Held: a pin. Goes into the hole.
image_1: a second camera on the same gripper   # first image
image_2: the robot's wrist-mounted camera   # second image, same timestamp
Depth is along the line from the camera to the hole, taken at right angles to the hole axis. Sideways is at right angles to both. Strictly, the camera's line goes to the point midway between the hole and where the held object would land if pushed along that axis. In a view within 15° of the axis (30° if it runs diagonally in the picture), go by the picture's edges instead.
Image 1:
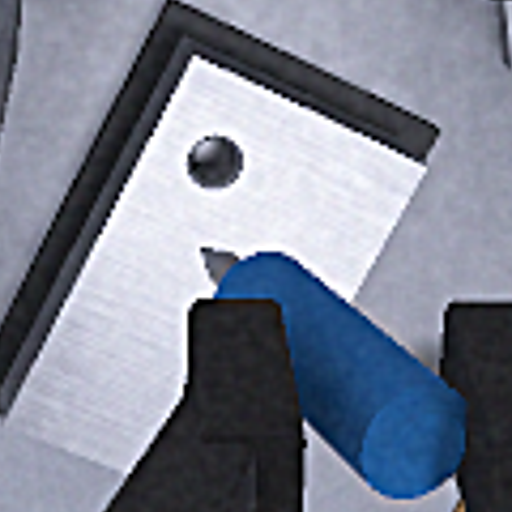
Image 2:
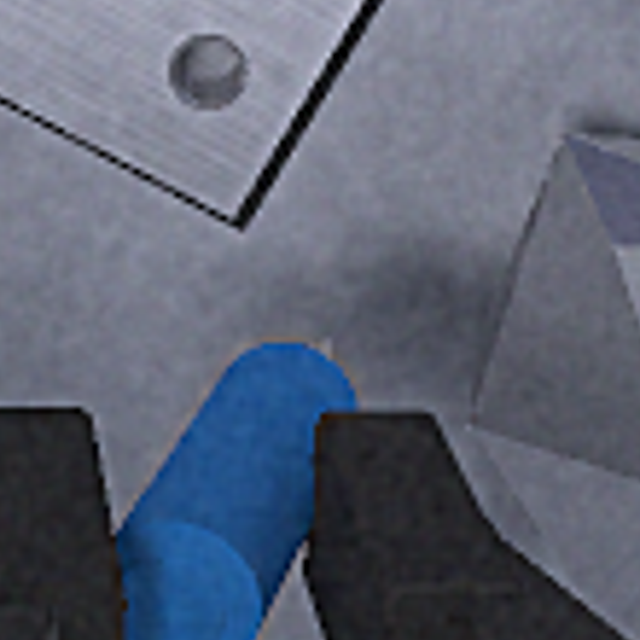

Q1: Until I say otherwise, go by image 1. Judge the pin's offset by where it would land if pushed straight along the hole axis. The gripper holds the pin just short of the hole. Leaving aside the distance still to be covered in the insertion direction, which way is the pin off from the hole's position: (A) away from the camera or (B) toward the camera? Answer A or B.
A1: B

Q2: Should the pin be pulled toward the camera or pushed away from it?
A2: pushed

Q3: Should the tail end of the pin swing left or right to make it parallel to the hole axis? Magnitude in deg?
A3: Left, 13.0°

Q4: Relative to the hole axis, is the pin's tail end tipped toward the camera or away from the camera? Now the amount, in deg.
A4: Away, 5.8°

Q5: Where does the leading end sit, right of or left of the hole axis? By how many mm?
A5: Left, 6.1 mm

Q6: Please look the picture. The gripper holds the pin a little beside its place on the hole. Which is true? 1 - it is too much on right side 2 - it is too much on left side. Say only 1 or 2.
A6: 2

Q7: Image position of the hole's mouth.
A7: (215, 163)

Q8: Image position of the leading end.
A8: (203, 249)

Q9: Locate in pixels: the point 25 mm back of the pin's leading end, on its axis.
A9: (293, 330)

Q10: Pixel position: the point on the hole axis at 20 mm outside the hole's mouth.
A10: (236, 208)

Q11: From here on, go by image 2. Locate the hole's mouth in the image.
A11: (208, 72)

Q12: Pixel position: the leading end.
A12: (327, 341)

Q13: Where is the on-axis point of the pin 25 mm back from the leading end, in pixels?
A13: (265, 449)

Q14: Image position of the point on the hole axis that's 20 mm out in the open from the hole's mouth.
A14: (210, 122)

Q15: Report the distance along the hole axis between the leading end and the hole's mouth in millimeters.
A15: 57.5 mm

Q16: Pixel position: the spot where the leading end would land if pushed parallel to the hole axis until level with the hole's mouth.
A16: (299, 153)

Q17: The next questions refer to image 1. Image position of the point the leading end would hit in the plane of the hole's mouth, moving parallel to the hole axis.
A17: (146, 109)
